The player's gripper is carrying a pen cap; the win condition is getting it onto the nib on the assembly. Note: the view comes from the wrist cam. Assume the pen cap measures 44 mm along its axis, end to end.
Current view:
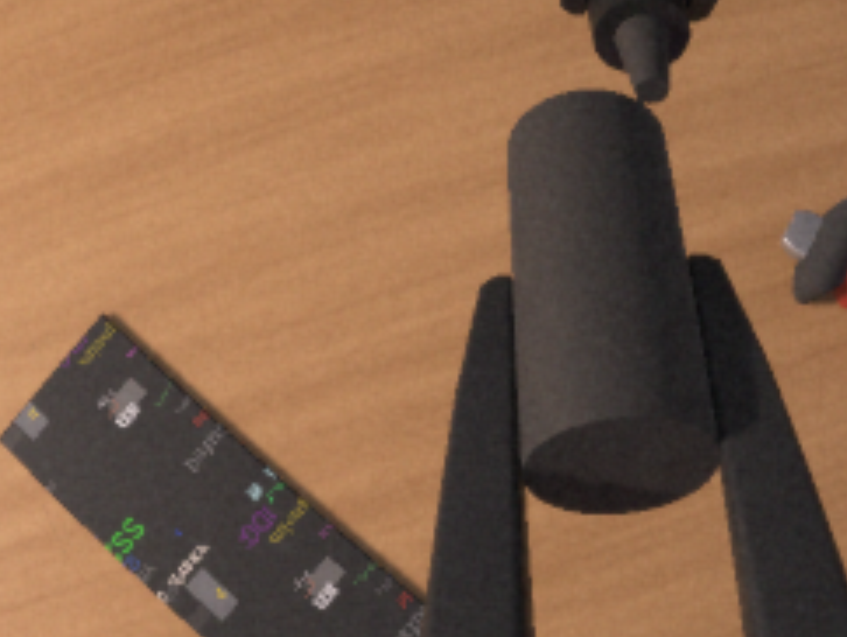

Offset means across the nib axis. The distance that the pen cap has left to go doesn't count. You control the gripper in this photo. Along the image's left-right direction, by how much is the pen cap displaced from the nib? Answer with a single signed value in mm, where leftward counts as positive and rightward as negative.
+9.0 mm
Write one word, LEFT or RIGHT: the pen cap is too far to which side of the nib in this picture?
LEFT
